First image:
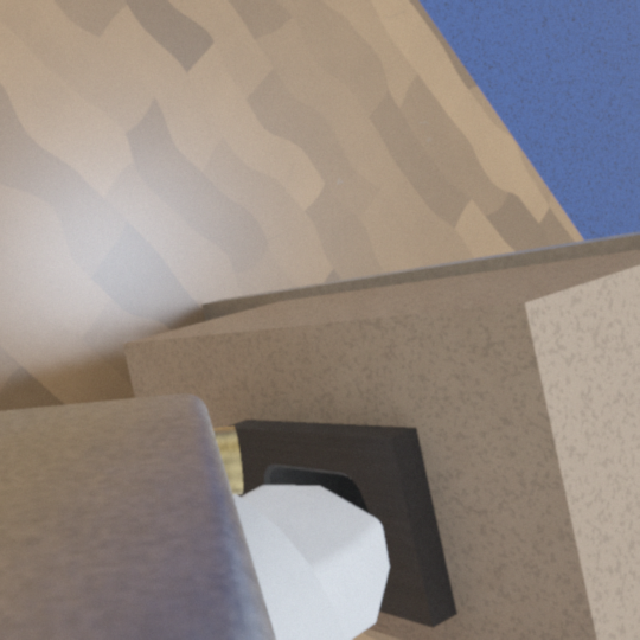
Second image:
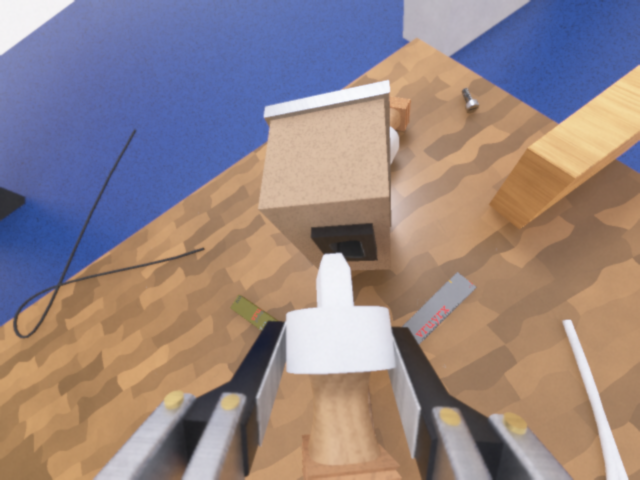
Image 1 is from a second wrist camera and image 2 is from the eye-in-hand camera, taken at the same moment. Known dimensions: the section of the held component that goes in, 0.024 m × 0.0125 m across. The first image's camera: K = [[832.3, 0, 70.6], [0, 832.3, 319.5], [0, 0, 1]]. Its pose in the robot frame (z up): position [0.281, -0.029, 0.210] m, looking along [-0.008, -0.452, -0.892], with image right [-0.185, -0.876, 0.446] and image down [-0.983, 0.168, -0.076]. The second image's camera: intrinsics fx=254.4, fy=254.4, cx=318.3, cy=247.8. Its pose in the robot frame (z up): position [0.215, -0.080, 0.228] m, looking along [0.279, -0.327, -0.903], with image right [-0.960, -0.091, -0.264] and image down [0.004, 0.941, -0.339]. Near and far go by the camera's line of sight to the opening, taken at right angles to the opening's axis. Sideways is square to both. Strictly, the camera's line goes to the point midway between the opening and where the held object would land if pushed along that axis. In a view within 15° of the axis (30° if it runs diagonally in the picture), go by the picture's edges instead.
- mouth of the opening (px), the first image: (315, 515)
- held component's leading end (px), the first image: (346, 523)
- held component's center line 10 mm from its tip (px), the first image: (298, 552)
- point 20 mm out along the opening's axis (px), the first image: (226, 554)
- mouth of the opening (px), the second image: (347, 250)
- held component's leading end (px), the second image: (330, 259)
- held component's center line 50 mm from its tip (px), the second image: (338, 377)
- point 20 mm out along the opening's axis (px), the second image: (347, 286)
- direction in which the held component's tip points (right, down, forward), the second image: [-0.04, -0.93, 0.36]
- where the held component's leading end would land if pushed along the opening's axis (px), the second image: (331, 237)
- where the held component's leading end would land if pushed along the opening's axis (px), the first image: (397, 500)

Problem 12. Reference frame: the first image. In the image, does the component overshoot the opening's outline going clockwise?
Yes.

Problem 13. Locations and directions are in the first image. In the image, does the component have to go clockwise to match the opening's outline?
No.

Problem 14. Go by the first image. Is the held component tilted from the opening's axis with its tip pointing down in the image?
no

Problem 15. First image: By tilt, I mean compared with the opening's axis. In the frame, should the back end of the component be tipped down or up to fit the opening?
up

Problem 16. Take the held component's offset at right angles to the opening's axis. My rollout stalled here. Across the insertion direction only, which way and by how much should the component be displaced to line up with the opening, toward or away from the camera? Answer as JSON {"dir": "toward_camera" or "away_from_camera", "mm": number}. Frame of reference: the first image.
{"dir": "away_from_camera", "mm": 20}
